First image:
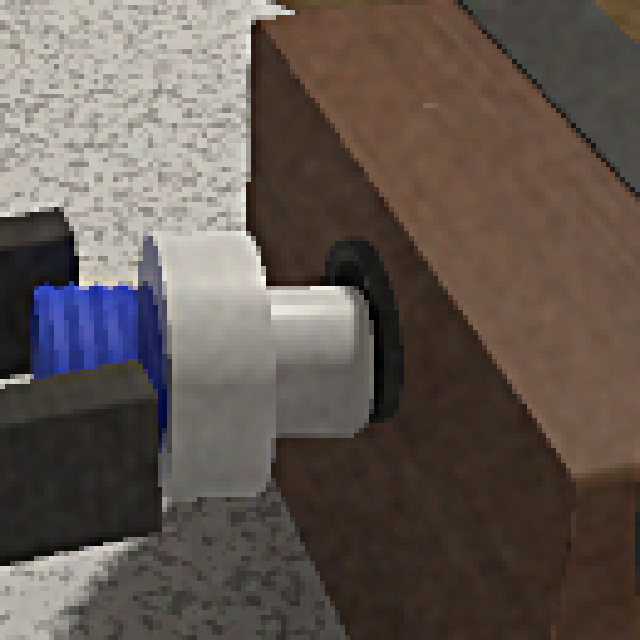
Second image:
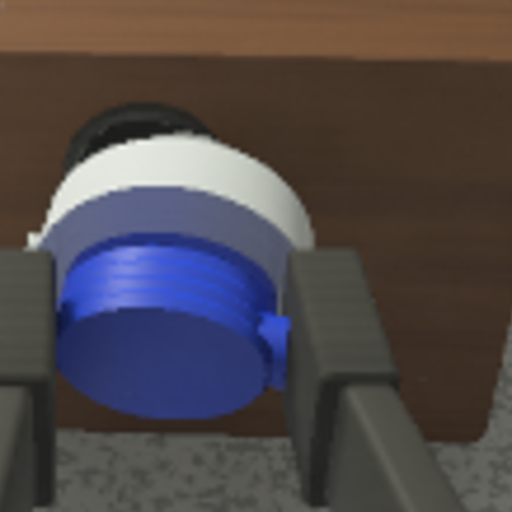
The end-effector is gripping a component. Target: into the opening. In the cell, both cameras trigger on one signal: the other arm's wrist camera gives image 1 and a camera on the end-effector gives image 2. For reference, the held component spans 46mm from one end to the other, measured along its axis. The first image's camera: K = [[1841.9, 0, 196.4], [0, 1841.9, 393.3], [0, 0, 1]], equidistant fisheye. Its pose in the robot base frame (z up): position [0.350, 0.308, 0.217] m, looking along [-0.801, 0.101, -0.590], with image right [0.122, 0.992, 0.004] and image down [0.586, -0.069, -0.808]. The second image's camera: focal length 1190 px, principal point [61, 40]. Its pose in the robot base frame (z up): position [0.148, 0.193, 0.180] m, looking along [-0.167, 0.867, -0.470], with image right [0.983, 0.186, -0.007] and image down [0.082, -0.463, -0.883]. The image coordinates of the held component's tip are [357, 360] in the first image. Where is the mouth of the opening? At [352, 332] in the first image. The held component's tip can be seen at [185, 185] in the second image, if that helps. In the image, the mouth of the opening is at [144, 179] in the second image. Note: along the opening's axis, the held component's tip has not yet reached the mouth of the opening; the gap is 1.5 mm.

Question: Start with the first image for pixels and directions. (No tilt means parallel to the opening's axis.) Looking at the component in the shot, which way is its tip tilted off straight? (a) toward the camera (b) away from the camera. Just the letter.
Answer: a

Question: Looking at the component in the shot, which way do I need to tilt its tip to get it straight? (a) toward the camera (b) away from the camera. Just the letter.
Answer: b

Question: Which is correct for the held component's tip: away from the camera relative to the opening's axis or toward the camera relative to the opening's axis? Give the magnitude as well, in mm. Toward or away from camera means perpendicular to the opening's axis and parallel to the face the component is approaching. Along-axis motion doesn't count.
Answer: 5.6 mm toward

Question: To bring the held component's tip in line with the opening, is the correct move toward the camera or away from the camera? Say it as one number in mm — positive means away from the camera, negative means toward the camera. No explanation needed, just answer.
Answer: 5.6

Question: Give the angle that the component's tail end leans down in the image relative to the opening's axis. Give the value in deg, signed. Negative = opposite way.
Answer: -7

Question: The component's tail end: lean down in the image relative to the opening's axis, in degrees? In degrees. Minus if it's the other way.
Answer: -7
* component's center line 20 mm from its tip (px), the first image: [221, 363]
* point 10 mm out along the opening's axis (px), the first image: [287, 342]
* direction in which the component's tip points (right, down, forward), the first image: [0.99, -0.03, 0.15]
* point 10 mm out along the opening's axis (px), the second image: [145, 215]
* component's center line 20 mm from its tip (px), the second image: [175, 253]
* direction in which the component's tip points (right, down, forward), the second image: [0.17, -0.41, 0.90]
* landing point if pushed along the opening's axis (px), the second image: [185, 180]
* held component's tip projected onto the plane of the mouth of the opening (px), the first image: [367, 358]
